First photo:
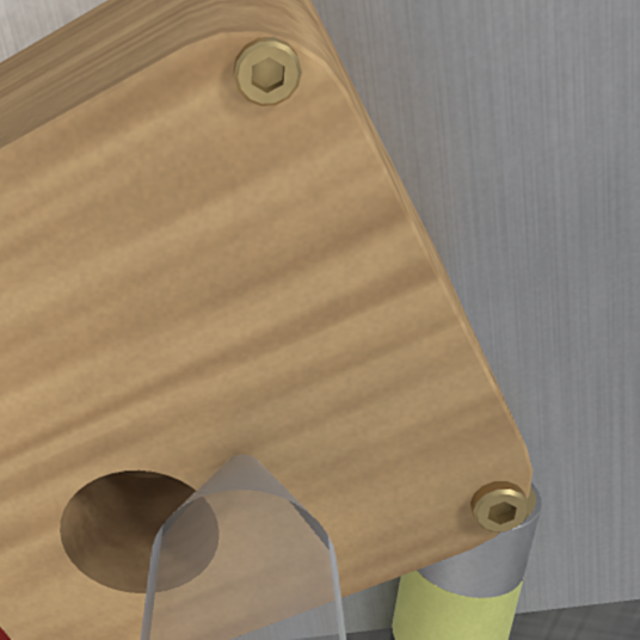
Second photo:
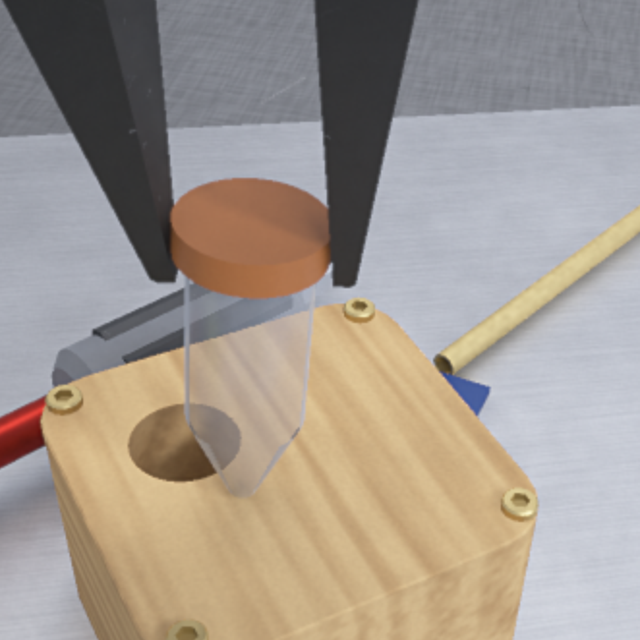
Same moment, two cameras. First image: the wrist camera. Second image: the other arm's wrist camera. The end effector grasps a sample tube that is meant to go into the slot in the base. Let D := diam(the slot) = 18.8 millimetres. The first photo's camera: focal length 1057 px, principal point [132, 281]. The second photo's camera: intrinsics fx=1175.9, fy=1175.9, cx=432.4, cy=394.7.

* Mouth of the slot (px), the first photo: [139, 534]
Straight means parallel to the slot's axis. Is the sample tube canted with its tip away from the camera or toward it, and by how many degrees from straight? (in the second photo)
Tip toward the camera, 2°
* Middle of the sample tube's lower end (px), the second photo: [242, 487]
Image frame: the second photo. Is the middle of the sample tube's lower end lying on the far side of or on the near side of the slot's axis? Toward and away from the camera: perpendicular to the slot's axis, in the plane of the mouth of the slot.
Near side
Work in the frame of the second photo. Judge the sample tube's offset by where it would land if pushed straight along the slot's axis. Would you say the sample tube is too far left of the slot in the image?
No
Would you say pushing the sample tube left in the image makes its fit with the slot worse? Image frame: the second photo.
No
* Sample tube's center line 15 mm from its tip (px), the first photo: [242, 559]
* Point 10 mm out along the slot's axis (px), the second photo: [180, 398]
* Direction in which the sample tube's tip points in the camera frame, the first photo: [0.10, -0.41, 0.91]
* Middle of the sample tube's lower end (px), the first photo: [243, 471]
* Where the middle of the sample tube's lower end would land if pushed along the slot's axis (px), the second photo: [242, 495]
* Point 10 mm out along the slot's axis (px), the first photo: [134, 596]
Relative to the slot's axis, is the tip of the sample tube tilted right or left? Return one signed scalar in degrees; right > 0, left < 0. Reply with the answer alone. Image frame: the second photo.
-4
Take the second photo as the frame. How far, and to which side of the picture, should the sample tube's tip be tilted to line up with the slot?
4° to the right
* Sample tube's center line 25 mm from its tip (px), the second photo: [247, 367]
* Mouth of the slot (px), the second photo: [185, 441]
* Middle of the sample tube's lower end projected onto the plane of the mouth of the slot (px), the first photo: [242, 461]
